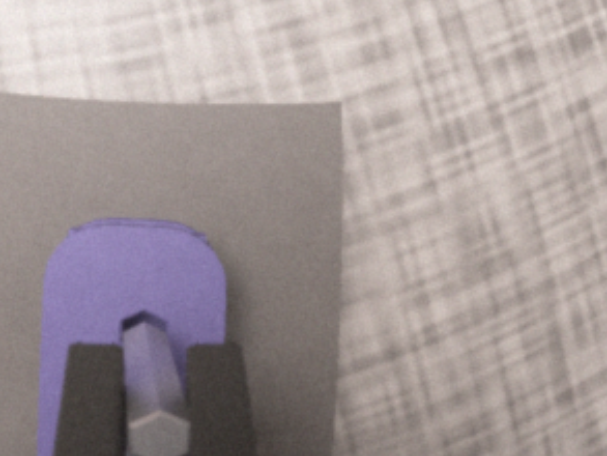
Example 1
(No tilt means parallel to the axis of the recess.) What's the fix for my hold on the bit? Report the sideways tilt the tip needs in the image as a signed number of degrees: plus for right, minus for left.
3.0°
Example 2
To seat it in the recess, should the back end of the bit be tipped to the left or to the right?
left
